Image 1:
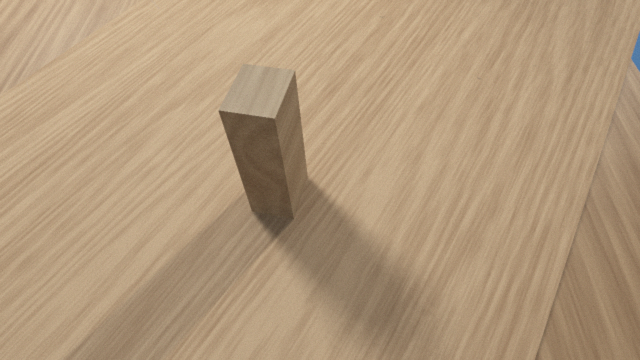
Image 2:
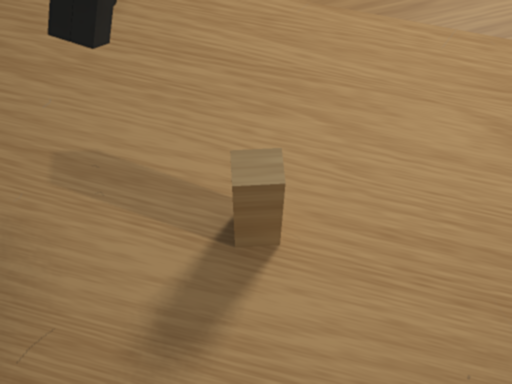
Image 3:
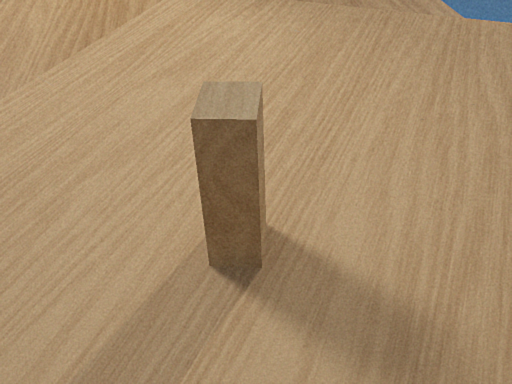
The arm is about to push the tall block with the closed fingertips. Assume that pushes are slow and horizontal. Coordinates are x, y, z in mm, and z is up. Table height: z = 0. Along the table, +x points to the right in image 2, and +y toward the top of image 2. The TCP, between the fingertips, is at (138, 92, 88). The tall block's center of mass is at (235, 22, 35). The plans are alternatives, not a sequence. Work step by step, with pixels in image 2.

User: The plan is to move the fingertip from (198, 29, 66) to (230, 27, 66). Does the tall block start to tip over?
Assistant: Center of mass: (256, 201)
Path: (186, 160) to (248, 162)
The push is 66 mm up, and the edge of the base is 15 mm past the center of mass.
Tipping takes table friction over about 0.2, and most tables have more.
Answer: Yes.

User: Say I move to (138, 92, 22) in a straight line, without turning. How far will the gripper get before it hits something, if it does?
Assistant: Path of the gripper's tip: (78, 39) to (103, 115)
Height above the table: 88 mm to 22 mm
Nothing is in the way.
Answer: All the way
